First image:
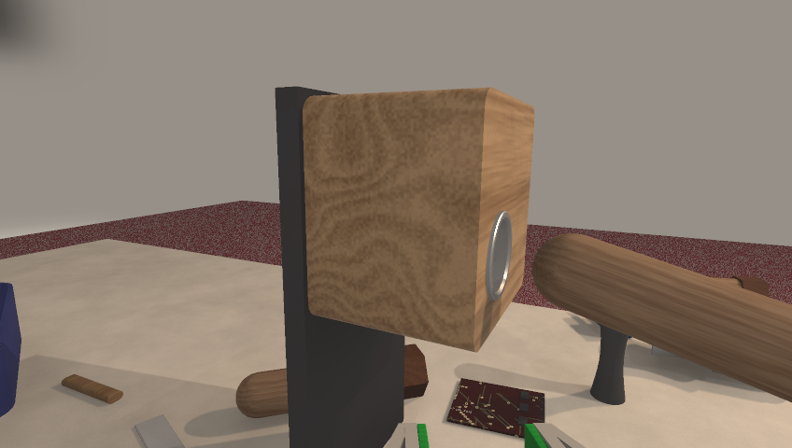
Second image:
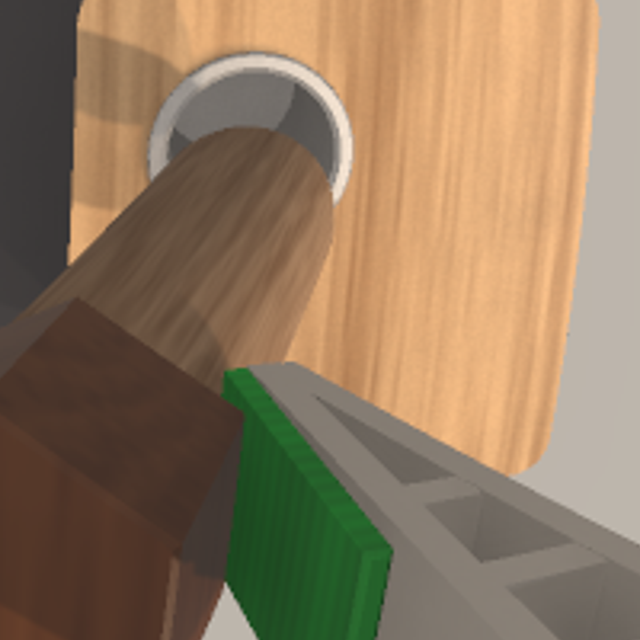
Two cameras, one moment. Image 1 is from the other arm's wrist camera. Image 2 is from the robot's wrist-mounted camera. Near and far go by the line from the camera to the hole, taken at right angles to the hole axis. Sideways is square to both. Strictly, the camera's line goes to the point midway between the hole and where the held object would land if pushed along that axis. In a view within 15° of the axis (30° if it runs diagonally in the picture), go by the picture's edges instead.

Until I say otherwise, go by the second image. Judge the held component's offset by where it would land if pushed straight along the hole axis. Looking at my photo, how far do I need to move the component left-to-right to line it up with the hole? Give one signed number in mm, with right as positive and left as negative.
+1 mm
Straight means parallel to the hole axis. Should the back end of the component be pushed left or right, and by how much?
Right, 13°
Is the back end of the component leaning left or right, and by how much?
Left, 13°
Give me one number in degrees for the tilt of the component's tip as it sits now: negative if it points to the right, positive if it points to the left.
-13°
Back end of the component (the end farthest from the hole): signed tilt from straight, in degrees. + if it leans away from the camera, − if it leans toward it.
-6°
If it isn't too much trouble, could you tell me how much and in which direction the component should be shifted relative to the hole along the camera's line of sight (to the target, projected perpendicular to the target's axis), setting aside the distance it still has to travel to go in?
3 mm toward the camera
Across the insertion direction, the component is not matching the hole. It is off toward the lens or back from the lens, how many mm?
Back from the lens, 3 mm.
